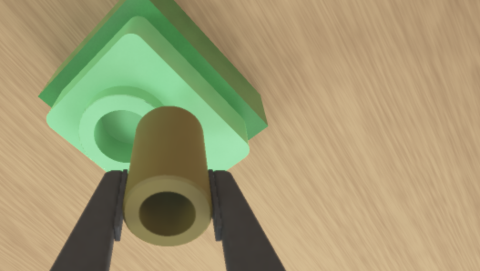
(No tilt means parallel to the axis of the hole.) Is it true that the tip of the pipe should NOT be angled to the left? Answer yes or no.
yes
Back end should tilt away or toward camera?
away
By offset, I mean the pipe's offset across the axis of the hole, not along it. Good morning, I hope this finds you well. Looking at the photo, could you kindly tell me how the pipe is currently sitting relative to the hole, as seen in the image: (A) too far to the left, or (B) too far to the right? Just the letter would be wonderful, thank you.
B
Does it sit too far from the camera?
No.
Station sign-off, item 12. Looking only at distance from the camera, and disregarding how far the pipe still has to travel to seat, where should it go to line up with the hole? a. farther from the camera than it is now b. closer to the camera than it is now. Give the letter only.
a
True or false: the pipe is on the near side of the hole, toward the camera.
True
